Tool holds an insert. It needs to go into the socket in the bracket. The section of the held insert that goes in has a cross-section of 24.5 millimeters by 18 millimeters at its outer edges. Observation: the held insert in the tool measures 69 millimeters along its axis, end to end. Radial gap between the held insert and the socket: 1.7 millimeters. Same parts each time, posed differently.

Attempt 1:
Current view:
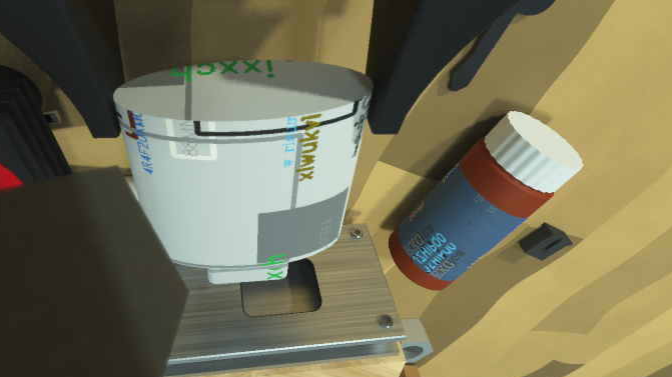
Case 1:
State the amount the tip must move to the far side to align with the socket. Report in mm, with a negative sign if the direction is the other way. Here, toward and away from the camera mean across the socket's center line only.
8

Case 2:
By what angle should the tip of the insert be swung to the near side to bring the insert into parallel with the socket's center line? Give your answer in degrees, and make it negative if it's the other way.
3
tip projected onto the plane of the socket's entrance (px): (246, 304)
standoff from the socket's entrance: 29 mm

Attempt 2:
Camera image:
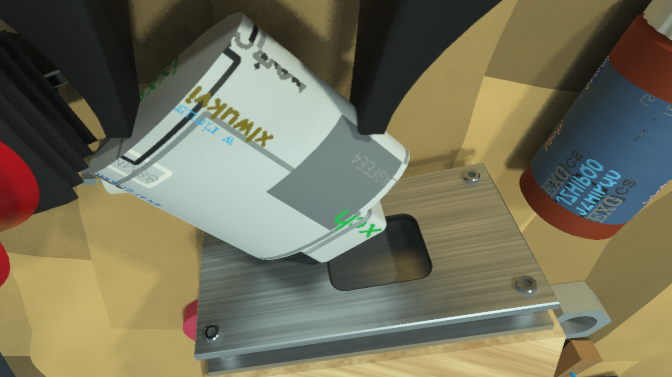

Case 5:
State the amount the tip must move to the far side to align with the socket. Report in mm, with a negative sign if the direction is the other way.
-5

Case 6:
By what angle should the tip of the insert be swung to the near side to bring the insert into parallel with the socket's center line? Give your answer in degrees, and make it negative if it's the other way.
2
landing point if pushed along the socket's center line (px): (352, 239)
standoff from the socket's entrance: 9 mm

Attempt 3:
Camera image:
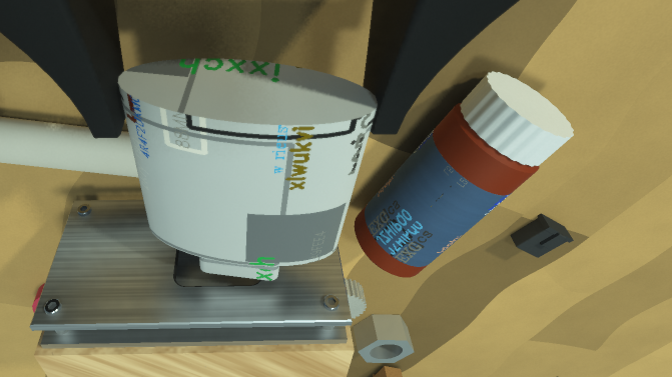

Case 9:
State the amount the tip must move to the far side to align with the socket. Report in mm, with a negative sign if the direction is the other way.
3

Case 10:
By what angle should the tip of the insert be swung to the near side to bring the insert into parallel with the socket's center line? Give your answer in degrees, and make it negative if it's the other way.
4
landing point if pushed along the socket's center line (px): (242, 261)
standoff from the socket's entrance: 5 mm

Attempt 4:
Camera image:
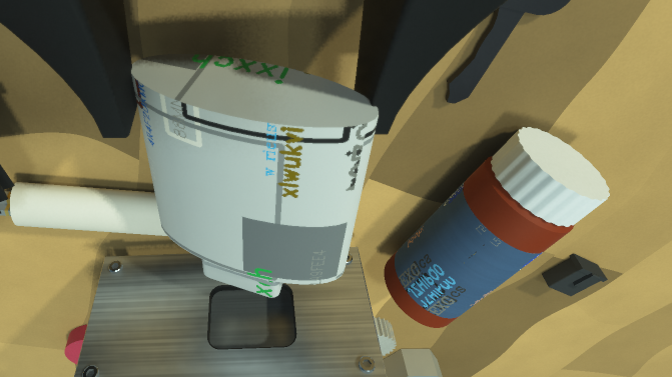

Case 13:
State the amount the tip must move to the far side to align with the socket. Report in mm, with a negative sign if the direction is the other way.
-6
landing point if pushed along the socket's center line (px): (251, 298)
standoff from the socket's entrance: 21 mm

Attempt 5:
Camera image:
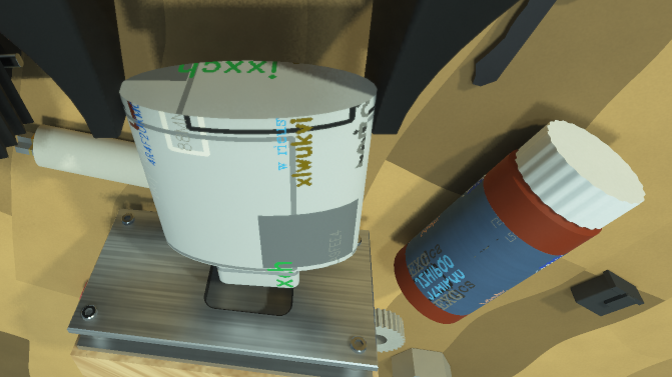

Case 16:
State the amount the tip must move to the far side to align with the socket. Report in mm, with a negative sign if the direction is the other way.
1

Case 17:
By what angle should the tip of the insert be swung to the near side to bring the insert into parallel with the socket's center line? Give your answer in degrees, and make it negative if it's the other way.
0
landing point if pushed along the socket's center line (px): (262, 281)
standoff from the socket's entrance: 12 mm

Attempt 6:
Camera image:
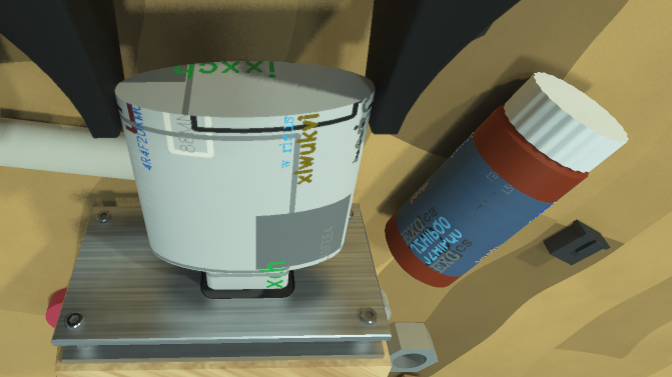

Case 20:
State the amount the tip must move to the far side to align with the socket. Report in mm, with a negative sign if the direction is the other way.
0

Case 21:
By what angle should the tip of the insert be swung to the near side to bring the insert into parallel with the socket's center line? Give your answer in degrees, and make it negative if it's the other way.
0
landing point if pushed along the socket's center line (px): (247, 265)
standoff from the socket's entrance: 1 mm

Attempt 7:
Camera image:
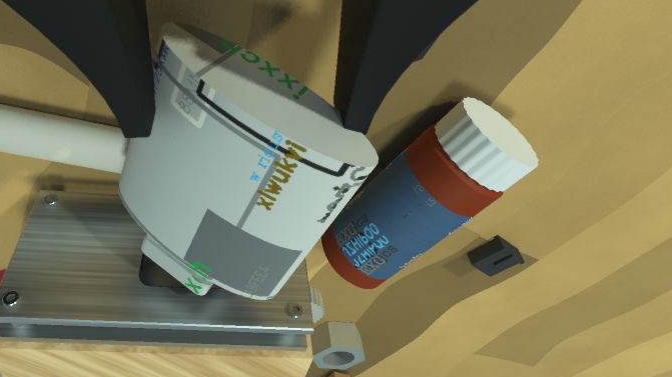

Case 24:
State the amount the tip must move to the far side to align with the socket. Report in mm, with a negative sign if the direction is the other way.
5

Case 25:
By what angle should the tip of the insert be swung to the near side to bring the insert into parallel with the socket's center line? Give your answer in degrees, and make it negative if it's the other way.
2
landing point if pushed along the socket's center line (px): (185, 268)
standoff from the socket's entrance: 8 mm

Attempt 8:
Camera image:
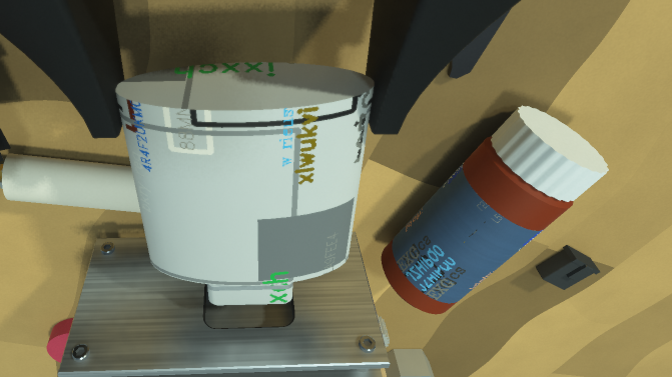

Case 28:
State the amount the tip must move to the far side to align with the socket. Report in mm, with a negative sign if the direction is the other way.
2

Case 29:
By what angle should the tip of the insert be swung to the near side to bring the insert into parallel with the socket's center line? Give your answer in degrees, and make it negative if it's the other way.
-3
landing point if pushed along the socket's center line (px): (250, 301)
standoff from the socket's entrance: 12 mm
